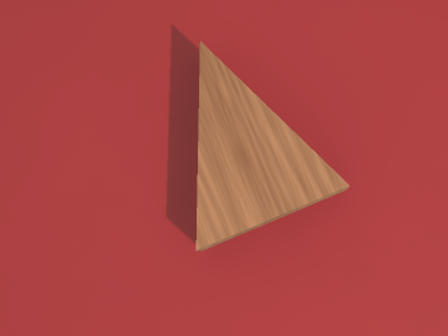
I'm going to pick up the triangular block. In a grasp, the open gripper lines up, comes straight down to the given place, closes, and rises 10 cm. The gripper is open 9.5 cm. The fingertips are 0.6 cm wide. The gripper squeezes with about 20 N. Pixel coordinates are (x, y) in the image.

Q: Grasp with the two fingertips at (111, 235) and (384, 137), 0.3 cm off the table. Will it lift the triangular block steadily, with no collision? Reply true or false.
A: true
